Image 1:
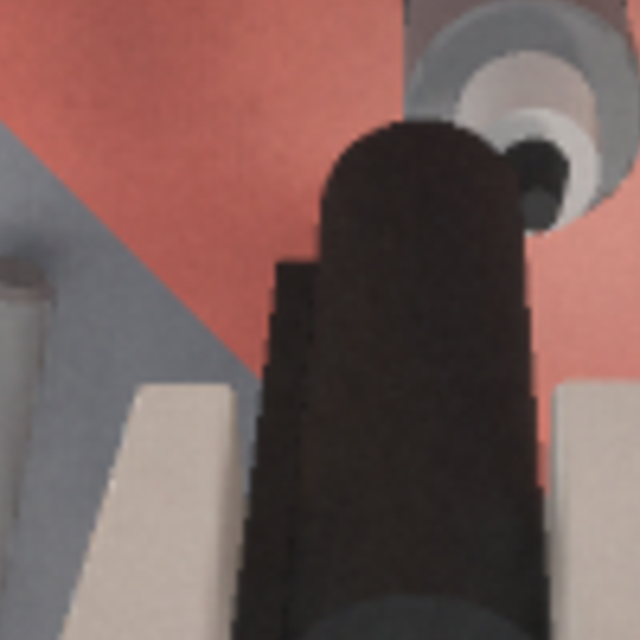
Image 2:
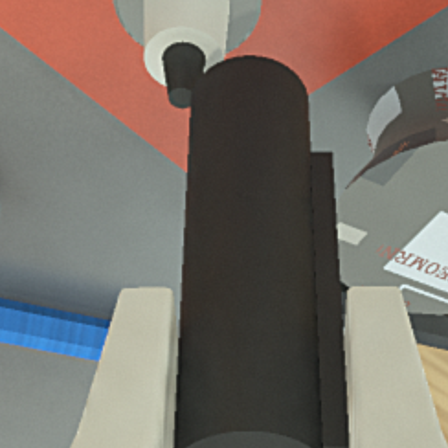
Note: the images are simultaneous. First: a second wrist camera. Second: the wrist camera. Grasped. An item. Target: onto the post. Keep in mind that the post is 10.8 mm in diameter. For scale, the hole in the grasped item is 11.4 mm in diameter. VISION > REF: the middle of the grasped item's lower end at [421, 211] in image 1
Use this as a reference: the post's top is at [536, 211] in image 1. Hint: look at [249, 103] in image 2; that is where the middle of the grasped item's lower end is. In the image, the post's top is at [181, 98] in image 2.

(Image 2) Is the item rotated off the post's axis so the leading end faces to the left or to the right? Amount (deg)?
0°
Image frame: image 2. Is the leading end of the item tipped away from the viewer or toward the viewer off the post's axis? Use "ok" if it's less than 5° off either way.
ok
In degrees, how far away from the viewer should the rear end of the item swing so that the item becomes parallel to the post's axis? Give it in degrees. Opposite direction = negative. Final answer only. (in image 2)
4
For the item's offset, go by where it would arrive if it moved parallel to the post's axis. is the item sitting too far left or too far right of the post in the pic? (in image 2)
too far right
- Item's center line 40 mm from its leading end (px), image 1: [417, 563]
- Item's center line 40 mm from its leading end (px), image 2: [248, 374]
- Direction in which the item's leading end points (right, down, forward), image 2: [0.00, -0.83, 0.56]
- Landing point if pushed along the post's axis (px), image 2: [249, 100]
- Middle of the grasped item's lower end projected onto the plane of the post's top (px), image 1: [421, 207]
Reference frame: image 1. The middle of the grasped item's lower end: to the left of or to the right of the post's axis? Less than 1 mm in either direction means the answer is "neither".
Left
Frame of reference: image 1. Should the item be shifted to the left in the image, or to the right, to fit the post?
It should be shifted to the right.
